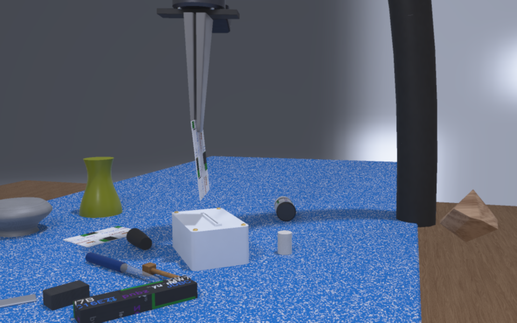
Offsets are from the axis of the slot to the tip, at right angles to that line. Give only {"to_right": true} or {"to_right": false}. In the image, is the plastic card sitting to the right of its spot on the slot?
{"to_right": false}

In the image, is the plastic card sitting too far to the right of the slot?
No

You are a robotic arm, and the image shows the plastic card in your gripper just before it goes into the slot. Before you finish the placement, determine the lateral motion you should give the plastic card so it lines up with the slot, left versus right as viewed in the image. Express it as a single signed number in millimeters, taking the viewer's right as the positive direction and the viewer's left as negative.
+6.0 mm

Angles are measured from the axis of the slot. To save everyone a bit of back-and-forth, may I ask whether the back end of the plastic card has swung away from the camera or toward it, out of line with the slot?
Toward

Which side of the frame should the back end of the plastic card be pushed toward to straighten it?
Right
